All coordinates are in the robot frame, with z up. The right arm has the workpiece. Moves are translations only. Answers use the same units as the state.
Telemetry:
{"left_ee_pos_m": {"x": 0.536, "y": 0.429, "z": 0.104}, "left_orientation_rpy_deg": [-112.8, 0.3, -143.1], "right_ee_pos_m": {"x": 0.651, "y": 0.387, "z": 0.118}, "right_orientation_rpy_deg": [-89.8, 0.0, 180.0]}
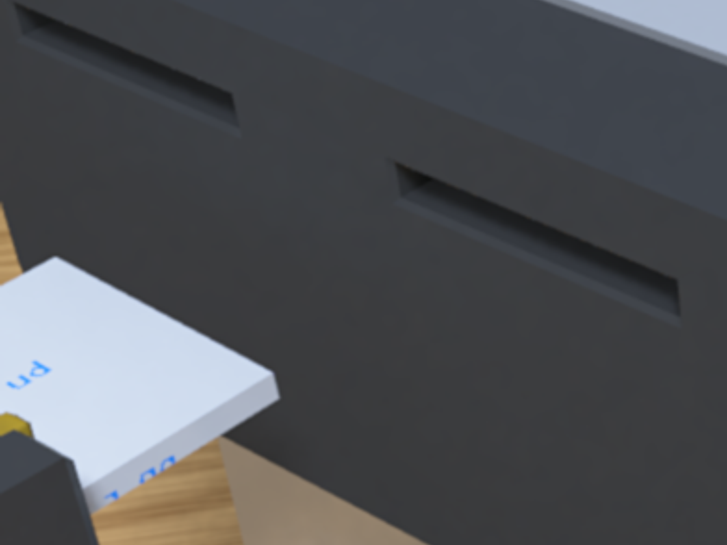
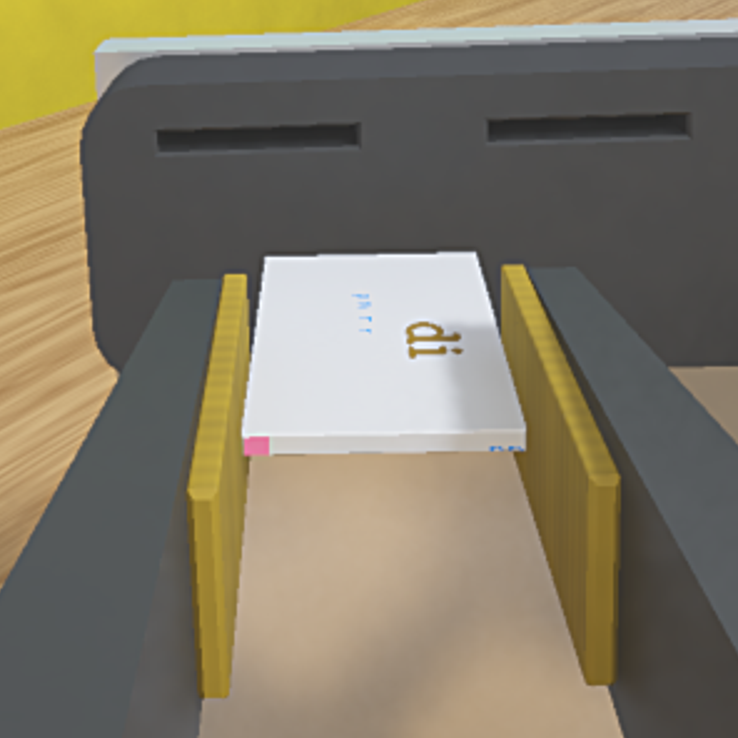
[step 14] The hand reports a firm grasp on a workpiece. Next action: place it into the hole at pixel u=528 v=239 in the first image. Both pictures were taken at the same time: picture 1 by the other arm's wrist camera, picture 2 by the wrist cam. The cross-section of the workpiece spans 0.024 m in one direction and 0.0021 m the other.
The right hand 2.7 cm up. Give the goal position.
{"x": 0.651, "y": 0.387, "z": 0.145}
